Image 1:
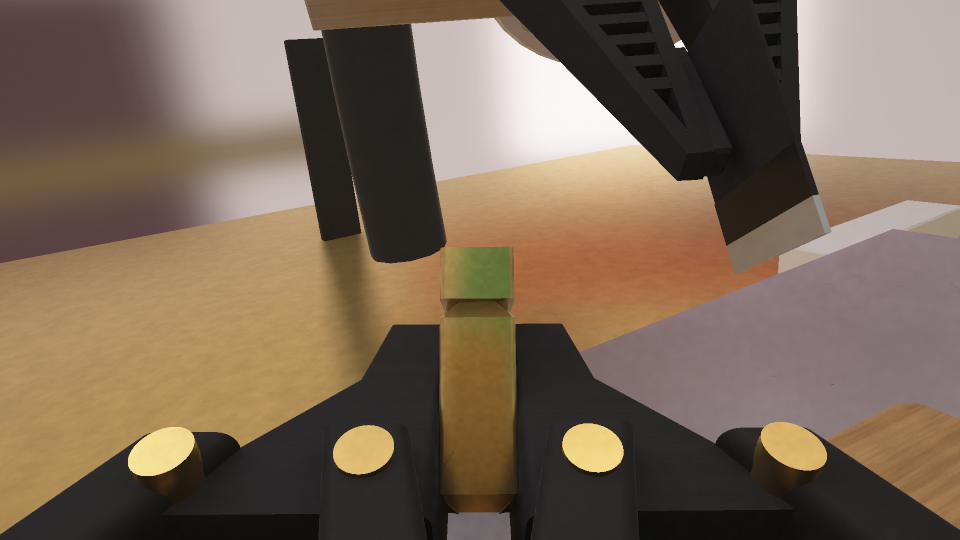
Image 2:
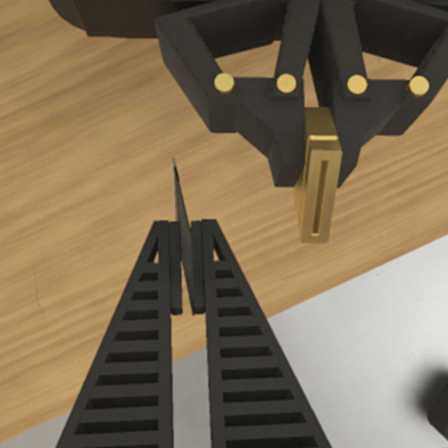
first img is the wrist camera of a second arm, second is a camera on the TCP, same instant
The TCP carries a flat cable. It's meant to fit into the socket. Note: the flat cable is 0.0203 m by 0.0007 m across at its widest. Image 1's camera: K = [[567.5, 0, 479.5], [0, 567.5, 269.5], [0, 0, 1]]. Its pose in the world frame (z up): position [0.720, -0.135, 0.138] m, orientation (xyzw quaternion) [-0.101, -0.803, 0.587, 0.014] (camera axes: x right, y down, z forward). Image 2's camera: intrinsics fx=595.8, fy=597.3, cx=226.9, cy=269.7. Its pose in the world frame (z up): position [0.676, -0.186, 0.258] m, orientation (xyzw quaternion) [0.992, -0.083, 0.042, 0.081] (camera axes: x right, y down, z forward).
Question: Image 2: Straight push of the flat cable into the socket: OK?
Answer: Not yet. Swing the flat cable's tail end 11° left, pivoting on its leading end. Move the flat cable 34.7 mm right and 4.2 mm away from the camera. Then guide it straight in.
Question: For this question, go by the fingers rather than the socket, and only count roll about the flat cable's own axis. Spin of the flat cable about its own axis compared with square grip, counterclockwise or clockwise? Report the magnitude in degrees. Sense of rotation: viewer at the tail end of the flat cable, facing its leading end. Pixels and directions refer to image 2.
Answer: 0°
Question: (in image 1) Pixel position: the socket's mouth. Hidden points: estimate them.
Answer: [477, 277]
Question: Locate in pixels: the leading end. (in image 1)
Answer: [775, 256]
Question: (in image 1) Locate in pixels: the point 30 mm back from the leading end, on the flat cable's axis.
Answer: [705, 31]
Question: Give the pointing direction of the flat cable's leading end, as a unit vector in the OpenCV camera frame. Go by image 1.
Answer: [0.19, 0.96, -0.20]
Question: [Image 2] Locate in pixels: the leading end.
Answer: [174, 196]
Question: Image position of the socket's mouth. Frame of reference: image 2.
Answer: [320, 199]
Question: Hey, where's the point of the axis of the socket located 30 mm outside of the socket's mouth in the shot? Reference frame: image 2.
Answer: [337, 282]
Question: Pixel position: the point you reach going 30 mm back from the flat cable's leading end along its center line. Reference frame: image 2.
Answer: [191, 275]
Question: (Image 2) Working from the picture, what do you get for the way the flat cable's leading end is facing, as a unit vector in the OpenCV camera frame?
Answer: [-0.18, -0.62, 0.76]
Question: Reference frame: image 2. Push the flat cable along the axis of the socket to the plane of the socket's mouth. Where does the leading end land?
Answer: [175, 191]
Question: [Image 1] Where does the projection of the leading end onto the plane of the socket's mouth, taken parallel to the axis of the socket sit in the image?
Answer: [778, 272]
